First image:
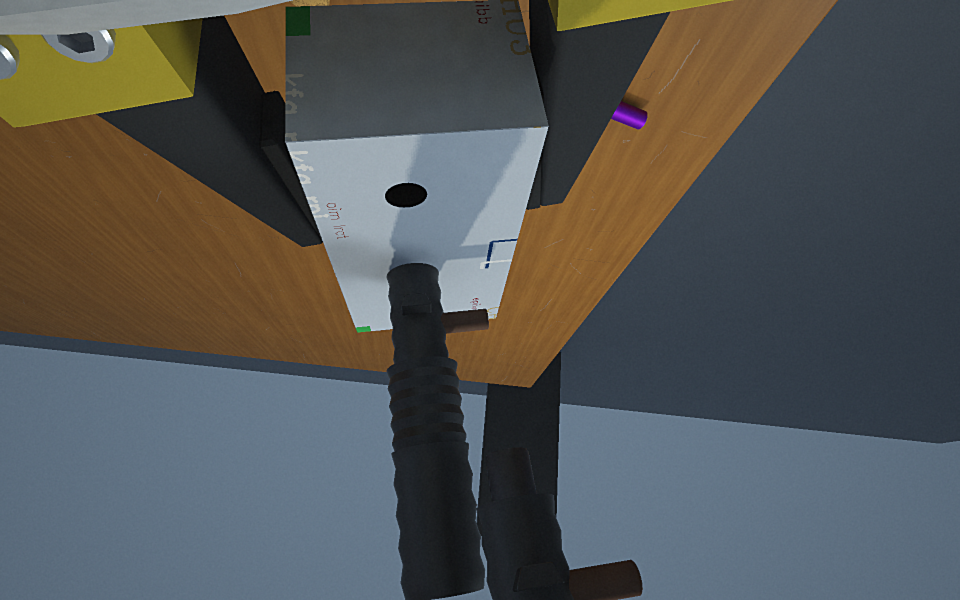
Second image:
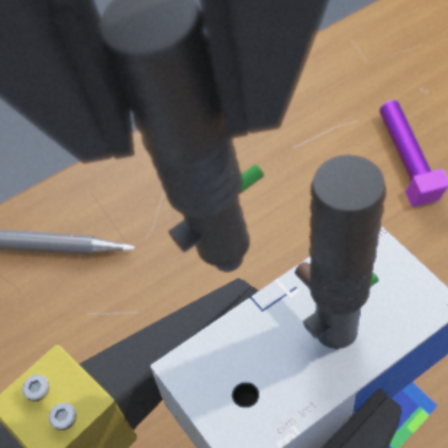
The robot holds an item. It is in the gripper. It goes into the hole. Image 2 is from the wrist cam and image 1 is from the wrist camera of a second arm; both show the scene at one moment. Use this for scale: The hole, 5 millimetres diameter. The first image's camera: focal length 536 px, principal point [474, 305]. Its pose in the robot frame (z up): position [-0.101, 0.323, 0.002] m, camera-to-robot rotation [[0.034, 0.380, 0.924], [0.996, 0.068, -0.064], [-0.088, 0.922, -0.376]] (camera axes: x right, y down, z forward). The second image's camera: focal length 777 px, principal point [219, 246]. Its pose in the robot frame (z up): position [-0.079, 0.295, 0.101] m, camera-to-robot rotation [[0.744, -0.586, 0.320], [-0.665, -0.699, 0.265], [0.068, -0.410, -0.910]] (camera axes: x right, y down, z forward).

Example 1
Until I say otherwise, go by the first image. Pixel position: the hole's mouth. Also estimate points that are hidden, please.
[406, 195]
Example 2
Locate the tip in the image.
[506, 453]
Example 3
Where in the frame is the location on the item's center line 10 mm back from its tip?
[524, 556]
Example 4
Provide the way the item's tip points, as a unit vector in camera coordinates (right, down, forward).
[-0.15, -0.87, 0.48]
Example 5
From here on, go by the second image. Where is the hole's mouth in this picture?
[245, 394]
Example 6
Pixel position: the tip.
[228, 259]
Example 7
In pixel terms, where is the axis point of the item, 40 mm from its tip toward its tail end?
[167, 75]
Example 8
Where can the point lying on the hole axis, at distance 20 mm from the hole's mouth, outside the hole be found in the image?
[238, 343]
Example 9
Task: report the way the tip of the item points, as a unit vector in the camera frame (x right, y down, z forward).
[0.17, 0.50, 0.85]
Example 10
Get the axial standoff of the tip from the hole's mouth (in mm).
30 mm
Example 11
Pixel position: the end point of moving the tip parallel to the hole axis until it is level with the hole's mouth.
[241, 347]
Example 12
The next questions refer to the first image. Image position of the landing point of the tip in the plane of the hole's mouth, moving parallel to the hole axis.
[469, 213]
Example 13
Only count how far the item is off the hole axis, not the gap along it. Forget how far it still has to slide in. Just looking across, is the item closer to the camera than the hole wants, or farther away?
farther away
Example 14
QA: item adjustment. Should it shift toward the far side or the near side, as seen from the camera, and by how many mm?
Near side, 5 mm
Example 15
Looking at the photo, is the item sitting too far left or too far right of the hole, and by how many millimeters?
Too far right, 7 mm
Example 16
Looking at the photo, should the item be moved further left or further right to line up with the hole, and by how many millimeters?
Further left, 7 mm
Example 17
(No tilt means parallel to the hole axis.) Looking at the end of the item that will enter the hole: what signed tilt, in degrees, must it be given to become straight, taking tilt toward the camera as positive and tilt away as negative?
6°
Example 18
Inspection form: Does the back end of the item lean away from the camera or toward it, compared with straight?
The back end leans 6° toward the camera.
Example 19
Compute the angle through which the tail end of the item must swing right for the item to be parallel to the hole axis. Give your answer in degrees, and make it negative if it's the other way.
-1
